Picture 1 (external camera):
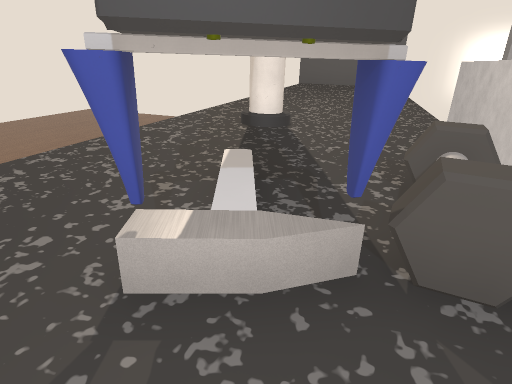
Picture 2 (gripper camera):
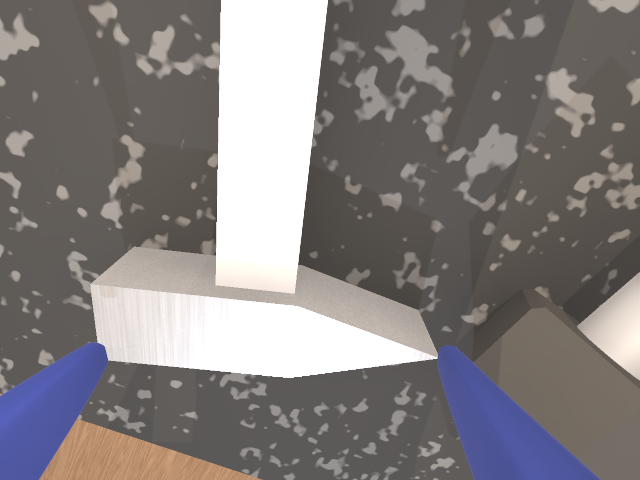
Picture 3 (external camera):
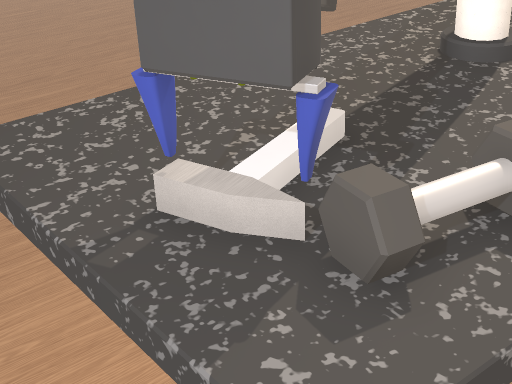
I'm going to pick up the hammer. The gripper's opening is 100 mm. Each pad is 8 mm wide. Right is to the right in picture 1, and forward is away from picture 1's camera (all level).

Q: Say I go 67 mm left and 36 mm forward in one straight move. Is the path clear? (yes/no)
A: yes
